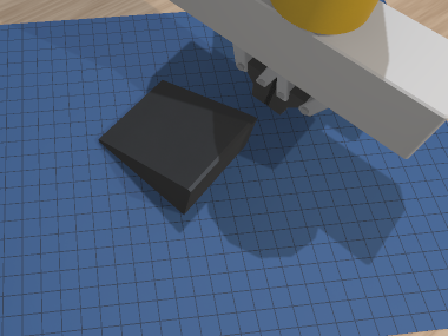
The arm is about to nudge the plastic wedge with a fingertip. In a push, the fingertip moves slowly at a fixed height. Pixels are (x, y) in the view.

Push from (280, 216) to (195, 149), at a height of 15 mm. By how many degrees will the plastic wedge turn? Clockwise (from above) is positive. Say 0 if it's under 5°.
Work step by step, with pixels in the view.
In the view, it goes mostly left.
The center of mass is at (186, 144).
The push's line passes through the center of mass.
Pushing left, through the center of mass, slides it with almost no turn.
Answer: 0
